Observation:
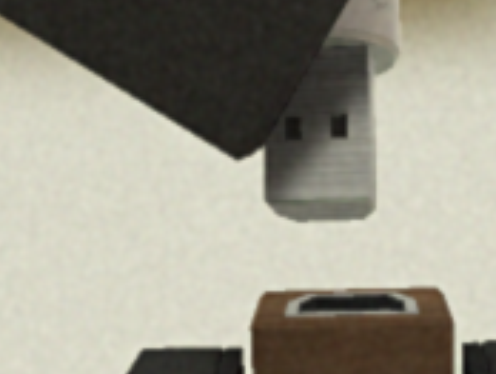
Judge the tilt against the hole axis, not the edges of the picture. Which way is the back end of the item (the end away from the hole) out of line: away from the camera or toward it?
Away from the camera
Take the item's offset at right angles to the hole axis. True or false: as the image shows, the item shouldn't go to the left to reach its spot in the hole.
True
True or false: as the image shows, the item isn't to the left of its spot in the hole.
False
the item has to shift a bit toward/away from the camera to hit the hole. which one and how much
away, 3 mm
